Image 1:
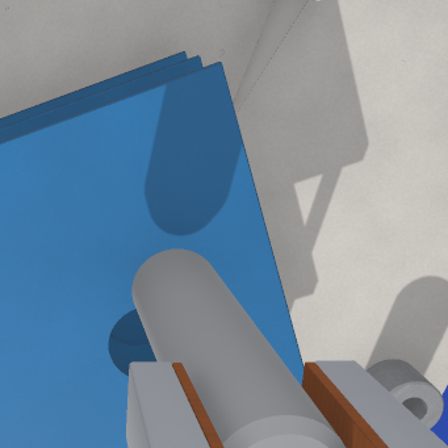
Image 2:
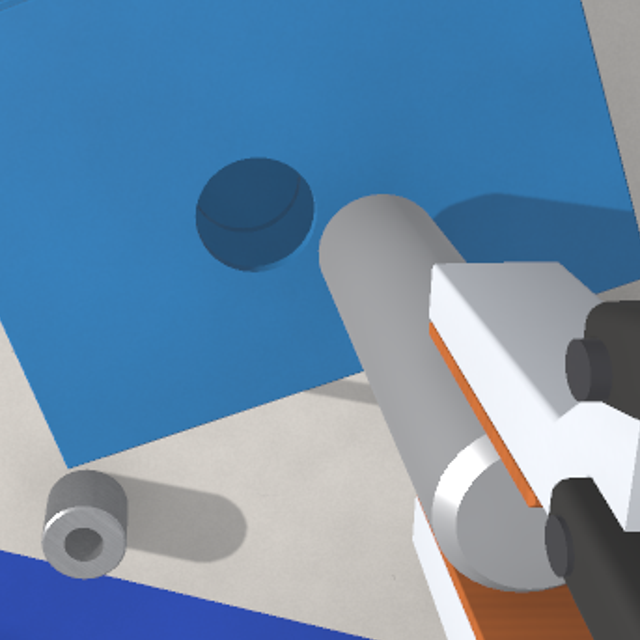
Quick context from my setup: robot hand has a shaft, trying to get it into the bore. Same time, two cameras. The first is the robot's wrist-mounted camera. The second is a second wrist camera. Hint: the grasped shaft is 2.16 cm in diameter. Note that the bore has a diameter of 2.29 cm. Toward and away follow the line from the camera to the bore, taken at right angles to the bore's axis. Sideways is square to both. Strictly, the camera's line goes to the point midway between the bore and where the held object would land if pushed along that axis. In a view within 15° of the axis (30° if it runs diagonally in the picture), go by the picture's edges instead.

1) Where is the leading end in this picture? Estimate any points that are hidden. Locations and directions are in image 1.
[172, 286]

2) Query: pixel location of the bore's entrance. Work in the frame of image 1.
[149, 343]

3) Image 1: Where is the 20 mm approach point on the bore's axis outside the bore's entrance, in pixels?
[163, 379]

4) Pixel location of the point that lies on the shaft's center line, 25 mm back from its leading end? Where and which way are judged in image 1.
[195, 327]

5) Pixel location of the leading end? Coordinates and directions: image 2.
[376, 247]

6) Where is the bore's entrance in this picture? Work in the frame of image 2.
[256, 215]

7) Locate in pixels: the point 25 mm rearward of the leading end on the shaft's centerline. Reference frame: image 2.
[410, 303]

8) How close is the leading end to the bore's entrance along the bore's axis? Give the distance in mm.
9.3 mm

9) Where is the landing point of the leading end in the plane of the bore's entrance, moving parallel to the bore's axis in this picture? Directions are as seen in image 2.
[366, 230]

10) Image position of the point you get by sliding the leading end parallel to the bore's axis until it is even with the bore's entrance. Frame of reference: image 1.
[165, 273]

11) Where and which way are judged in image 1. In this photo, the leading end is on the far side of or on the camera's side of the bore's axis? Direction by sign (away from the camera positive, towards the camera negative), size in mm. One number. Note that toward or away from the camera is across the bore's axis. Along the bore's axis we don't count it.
-17.4

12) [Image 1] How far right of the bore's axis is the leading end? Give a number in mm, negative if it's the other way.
12.0

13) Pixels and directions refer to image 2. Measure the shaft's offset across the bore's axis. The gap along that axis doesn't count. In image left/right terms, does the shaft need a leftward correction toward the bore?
Yes

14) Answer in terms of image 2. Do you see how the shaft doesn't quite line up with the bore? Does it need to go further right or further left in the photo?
It needs to go further left.
